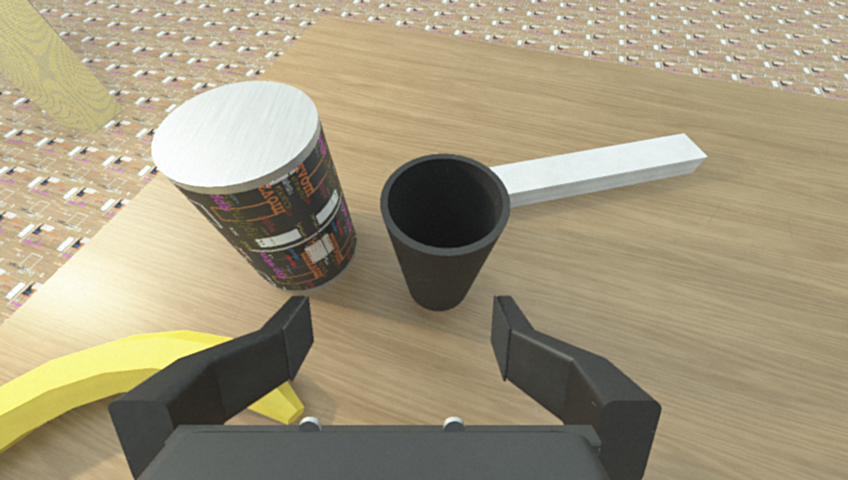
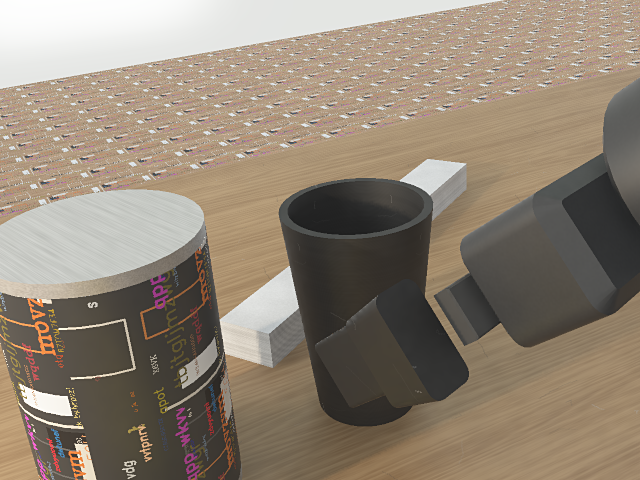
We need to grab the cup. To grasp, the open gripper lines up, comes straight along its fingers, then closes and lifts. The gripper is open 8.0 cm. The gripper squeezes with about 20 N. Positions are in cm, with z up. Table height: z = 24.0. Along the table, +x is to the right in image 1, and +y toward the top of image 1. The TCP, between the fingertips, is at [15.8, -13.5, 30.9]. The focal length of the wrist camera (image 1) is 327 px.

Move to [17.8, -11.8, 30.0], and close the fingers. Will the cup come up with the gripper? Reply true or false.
false

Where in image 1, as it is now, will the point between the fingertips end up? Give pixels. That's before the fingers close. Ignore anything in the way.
[445, 293]

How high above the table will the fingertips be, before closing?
6.0 cm

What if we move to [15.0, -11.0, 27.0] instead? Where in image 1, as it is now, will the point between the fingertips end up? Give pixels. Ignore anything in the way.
[393, 299]

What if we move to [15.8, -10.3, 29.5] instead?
[405, 270]
